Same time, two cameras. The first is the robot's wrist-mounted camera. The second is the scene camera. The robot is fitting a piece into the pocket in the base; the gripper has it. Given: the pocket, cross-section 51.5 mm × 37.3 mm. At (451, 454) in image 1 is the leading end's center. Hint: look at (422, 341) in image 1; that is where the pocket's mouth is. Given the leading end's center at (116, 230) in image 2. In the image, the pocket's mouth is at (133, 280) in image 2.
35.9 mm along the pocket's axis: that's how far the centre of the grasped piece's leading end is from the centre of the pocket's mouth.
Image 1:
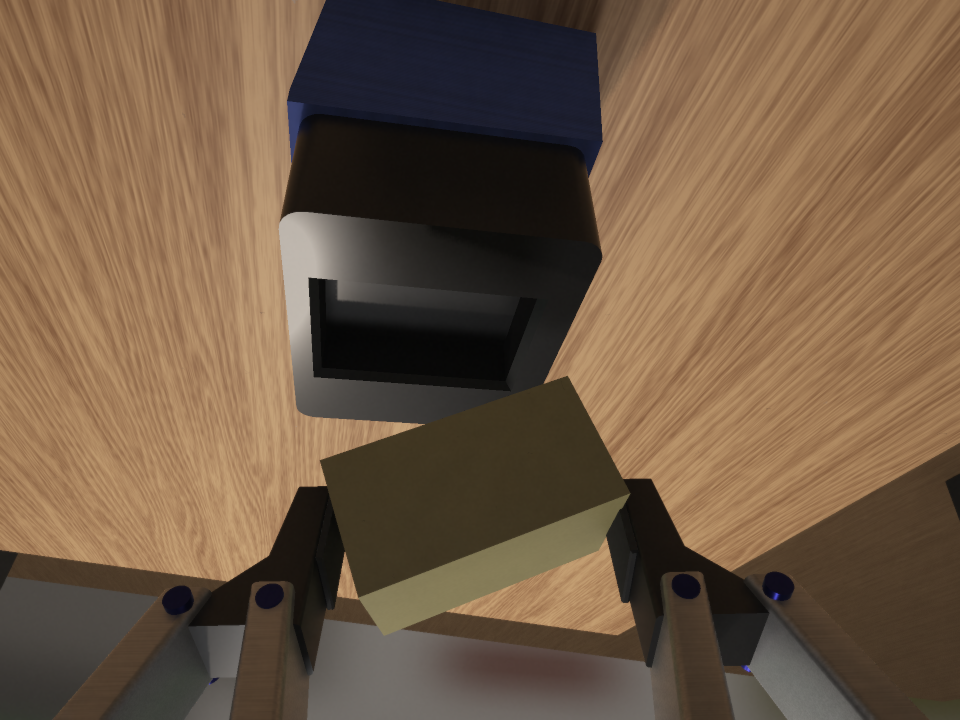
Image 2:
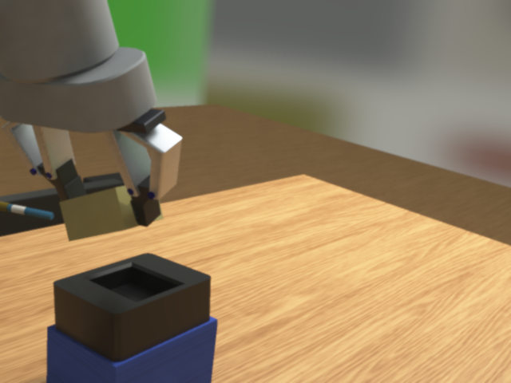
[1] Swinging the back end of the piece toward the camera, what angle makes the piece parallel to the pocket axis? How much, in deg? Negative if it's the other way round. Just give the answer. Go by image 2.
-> 15

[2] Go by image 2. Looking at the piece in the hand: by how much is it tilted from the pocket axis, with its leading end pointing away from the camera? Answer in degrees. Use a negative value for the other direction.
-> -15
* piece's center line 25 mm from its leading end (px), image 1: (494, 564)
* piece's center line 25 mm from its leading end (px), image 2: (107, 192)
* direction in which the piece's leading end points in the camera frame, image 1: [-0.35, -0.79, 0.50]

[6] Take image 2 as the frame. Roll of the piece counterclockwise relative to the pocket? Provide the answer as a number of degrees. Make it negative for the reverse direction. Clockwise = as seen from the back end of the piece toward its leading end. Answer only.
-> 10

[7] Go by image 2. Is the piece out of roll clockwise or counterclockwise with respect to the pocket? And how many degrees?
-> counterclockwise, 10 deg
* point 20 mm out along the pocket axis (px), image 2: (133, 252)

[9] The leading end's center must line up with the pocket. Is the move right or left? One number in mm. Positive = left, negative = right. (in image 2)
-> -10.7

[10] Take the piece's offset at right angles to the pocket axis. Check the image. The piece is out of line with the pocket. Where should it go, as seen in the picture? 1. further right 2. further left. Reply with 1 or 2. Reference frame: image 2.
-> 1
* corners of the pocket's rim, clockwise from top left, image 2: (87, 277), (131, 263), (181, 283), (136, 300)
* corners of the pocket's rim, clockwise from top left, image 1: (317, 284), (538, 304), (505, 387), (320, 373)
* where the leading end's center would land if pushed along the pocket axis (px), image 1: (450, 322)
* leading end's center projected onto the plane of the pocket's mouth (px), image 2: (117, 281)

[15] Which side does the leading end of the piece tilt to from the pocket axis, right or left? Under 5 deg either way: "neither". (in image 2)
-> right

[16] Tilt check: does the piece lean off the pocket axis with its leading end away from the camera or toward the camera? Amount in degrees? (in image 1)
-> toward, 2 deg

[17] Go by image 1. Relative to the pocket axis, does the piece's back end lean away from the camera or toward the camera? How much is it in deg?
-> away, 2 deg
